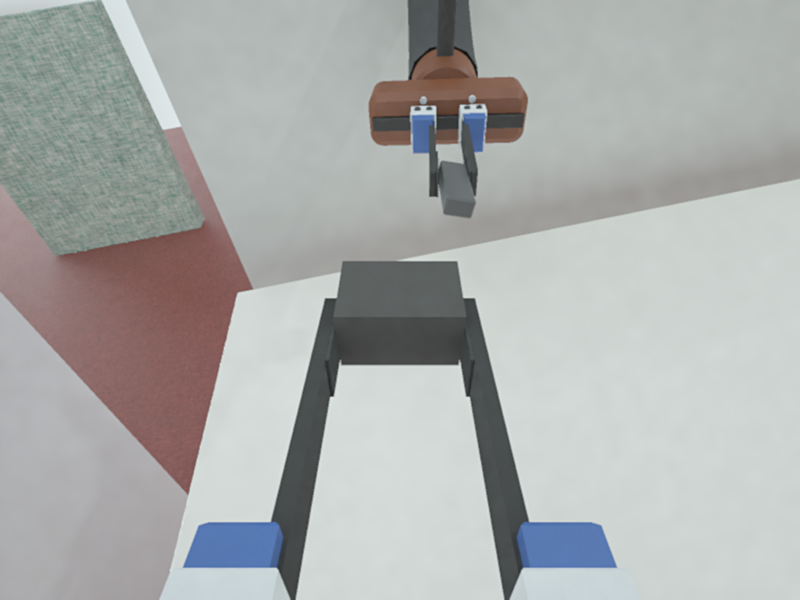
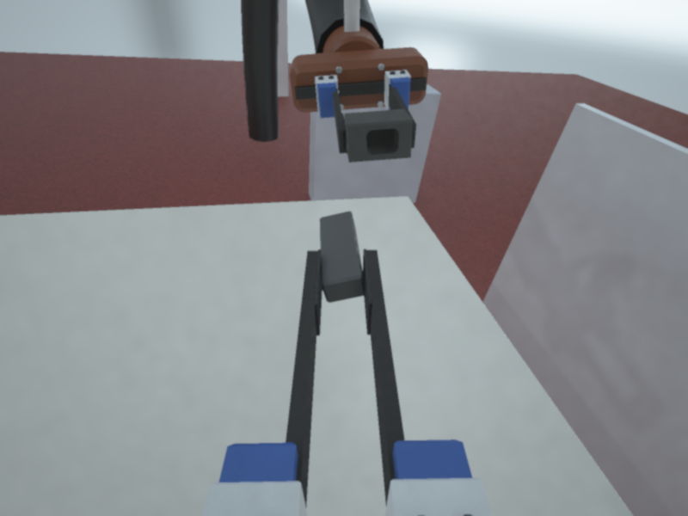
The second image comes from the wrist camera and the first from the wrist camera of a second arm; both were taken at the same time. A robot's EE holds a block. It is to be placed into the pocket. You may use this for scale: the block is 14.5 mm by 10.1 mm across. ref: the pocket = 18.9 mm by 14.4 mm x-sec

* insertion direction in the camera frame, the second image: [-0.06, -0.57, 0.82]
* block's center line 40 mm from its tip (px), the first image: (451, 173)
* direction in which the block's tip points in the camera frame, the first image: [0.00, 0.66, -0.75]
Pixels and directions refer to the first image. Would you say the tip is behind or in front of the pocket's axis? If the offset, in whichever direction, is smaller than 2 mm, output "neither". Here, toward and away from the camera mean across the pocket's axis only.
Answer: behind
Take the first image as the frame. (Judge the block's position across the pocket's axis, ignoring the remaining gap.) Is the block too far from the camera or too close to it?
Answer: Too far from the camera, by 16 mm.
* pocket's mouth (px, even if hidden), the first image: (395, 283)
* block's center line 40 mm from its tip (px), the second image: (343, 281)
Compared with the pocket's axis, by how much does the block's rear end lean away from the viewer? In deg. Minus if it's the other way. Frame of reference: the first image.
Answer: +2
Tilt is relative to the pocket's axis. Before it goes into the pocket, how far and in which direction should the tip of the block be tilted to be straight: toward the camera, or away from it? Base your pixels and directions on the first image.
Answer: 2° away from the camera
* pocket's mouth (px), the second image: (382, 141)
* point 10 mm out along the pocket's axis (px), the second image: (385, 147)
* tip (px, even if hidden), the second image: (337, 222)
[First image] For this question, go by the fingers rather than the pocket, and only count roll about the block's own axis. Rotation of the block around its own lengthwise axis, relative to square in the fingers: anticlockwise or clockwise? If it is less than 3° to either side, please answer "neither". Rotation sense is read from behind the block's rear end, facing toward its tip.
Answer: anticlockwise
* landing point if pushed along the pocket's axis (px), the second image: (332, 165)
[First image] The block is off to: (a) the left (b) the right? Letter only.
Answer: b
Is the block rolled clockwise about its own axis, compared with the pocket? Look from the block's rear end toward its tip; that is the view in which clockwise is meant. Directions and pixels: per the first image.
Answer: no
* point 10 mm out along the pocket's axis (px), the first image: (396, 265)
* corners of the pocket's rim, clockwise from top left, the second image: (366, 130), (399, 128), (398, 152), (366, 155)
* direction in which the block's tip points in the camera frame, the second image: [-0.06, -0.61, 0.79]
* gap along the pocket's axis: 69 mm
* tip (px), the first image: (459, 208)
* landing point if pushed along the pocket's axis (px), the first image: (479, 308)
